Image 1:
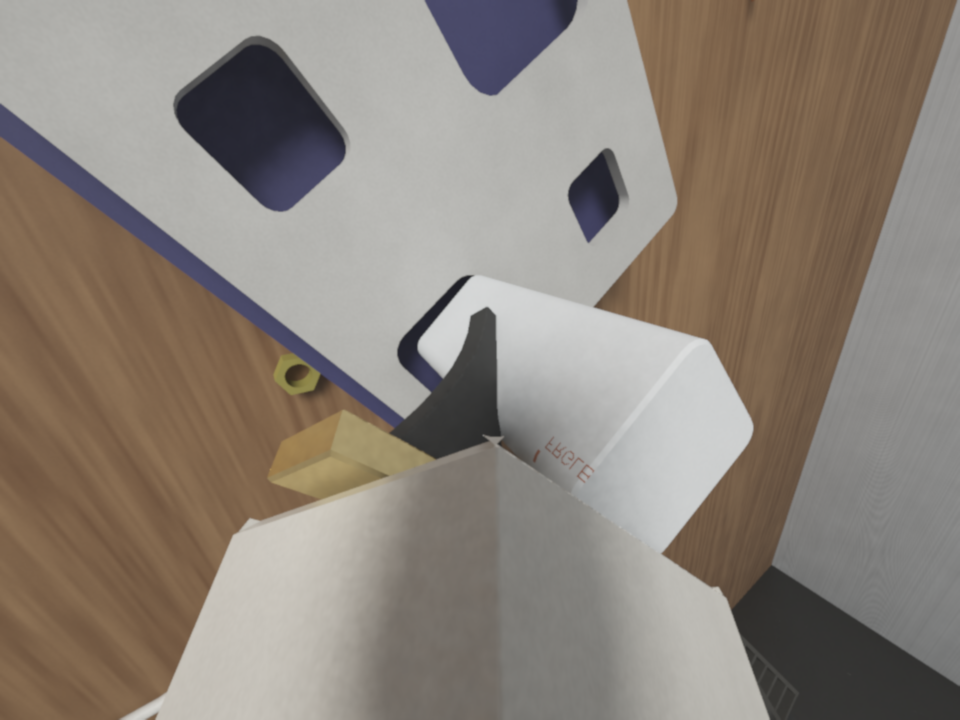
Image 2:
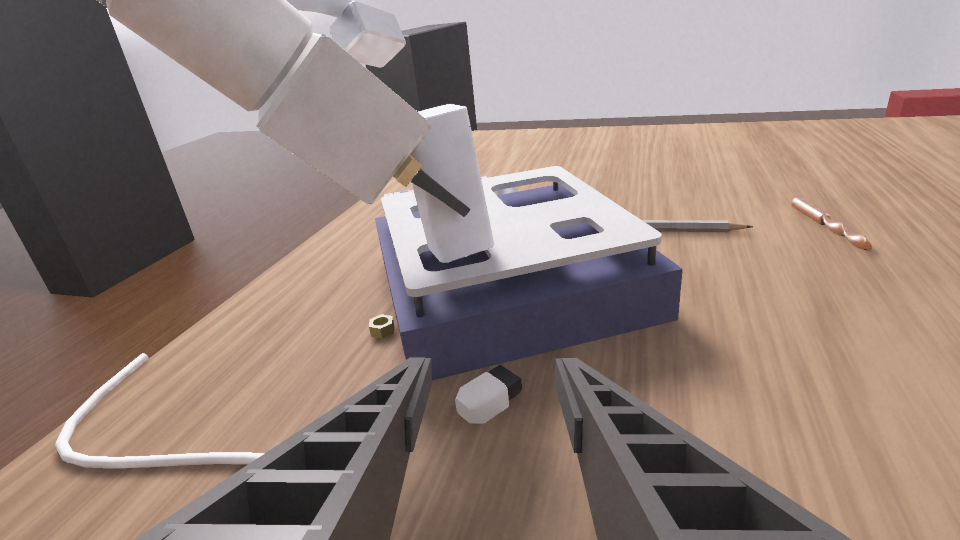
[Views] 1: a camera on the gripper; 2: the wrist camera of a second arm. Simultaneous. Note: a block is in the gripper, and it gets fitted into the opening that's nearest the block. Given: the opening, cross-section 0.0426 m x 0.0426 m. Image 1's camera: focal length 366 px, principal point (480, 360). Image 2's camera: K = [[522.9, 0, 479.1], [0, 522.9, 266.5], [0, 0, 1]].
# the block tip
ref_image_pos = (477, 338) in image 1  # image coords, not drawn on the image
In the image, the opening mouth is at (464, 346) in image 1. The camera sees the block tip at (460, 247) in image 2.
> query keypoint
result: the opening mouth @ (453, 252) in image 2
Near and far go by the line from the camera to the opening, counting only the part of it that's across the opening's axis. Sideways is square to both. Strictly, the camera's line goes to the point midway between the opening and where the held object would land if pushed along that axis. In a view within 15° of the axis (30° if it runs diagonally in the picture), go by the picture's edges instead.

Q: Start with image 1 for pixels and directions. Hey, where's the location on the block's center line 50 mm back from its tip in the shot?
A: (558, 389)

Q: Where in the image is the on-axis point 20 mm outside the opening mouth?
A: (494, 363)

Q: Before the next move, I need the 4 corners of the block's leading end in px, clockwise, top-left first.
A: (477, 271), (532, 330), (478, 396), (414, 347)

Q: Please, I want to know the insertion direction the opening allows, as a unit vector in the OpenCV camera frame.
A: [-0.52, -0.30, 0.80]

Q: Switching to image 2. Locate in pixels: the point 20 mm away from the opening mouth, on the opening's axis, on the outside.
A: (449, 223)

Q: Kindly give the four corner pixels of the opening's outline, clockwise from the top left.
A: (415, 245), (477, 233), (494, 259), (425, 273)

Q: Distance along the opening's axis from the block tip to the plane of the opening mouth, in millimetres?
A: 2.7 mm

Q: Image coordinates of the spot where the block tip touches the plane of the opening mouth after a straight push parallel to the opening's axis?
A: (461, 250)

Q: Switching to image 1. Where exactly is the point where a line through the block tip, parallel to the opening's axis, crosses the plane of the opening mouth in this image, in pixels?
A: (474, 336)

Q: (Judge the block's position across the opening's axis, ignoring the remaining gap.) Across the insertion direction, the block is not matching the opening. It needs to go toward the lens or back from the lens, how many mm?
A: Toward the lens, 1.6 mm.

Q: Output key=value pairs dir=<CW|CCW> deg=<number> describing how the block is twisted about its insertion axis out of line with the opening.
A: dir=CCW deg=6

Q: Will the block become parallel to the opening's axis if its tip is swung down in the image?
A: yes

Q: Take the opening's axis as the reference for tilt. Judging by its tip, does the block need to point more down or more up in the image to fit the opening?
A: down

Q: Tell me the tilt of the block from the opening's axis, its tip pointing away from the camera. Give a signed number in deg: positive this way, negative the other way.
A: 5

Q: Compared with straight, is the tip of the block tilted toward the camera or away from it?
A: The tip is tilted 5° away from the camera.

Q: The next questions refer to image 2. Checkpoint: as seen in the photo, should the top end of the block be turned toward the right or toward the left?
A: right

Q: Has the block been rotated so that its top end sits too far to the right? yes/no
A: no

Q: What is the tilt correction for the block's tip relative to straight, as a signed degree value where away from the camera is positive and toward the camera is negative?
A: +3°

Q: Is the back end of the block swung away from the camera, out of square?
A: Yes
